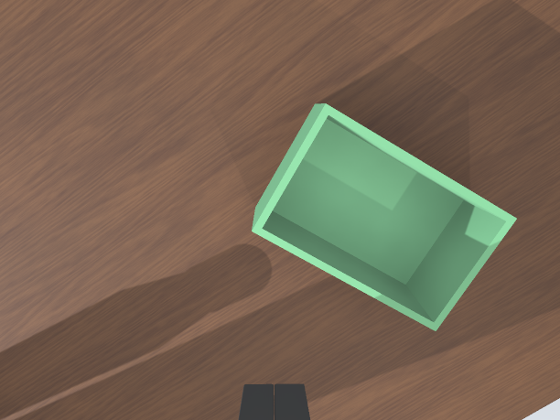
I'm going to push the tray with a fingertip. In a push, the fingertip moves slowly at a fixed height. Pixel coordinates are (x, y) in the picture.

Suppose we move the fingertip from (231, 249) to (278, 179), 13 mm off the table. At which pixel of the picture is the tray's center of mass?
(370, 210)

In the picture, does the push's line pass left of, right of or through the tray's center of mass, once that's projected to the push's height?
Left of it

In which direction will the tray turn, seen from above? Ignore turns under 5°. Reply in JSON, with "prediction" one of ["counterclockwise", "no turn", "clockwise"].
{"prediction": "clockwise"}
